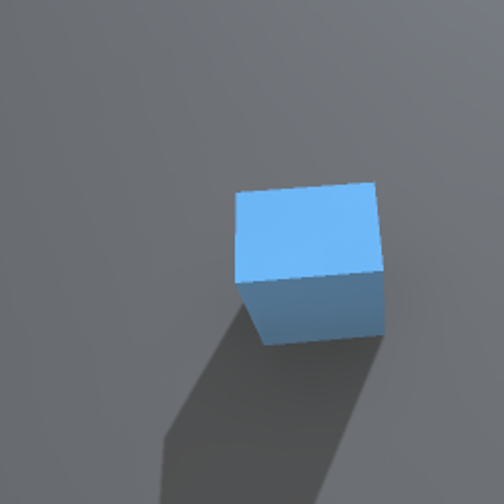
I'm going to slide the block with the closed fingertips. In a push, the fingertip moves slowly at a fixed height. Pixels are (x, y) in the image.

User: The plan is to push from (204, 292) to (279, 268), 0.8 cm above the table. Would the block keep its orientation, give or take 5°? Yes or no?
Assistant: No
